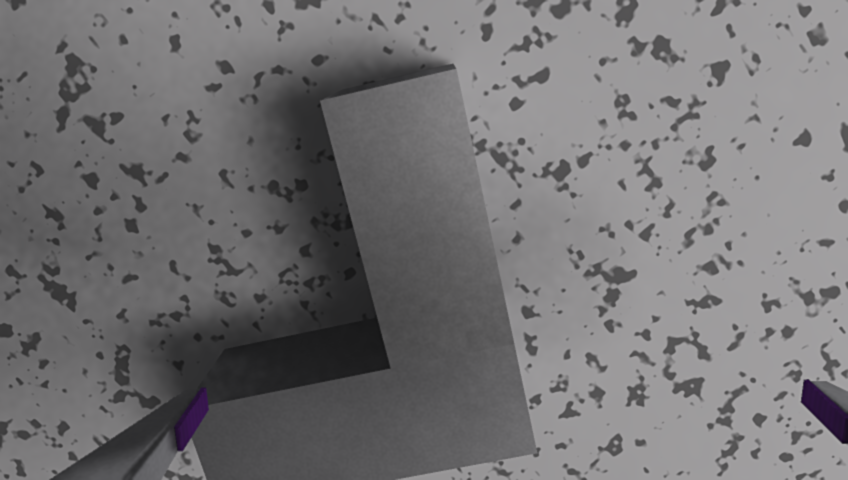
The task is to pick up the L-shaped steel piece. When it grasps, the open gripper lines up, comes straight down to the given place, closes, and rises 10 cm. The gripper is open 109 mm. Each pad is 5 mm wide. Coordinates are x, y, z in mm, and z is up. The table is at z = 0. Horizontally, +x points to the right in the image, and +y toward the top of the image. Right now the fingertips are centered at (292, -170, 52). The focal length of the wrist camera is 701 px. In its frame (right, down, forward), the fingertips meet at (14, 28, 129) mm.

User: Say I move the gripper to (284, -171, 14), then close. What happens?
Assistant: It's held firmly, and lifts cleanly.

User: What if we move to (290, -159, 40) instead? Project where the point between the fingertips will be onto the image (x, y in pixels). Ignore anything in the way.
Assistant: (490, 314)

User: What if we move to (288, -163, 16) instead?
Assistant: (471, 290)

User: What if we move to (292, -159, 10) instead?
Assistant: (487, 266)

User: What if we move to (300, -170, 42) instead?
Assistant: (539, 371)
